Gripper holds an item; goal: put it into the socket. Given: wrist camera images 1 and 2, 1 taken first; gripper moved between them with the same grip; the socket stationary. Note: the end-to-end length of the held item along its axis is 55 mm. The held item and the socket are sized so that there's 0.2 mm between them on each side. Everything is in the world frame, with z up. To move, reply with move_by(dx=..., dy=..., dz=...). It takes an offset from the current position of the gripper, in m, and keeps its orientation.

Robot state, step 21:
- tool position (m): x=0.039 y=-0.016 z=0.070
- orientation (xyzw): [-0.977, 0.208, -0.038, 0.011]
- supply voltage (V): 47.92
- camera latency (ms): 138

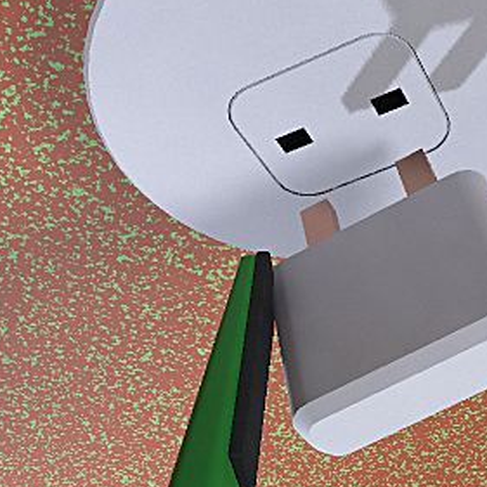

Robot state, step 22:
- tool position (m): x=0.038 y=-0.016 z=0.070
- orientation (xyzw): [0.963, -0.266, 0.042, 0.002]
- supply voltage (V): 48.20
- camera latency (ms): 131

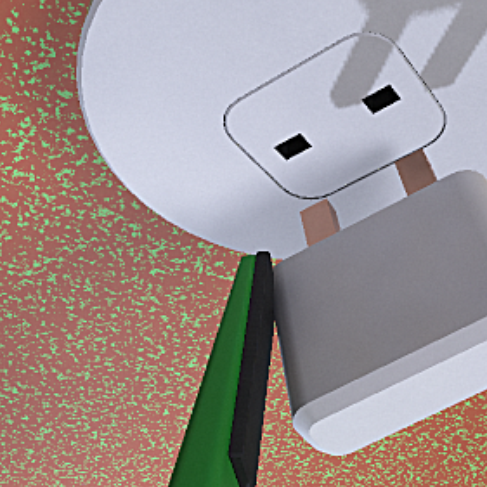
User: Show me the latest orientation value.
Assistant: [0.963, -0.266, 0.042, 0.002]
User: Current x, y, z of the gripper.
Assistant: x=0.038 y=-0.016 z=0.070
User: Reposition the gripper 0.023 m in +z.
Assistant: move_by(dx=0.000, dy=0.000, dz=0.023)
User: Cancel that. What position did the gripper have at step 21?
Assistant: x=0.039 y=-0.016 z=0.070
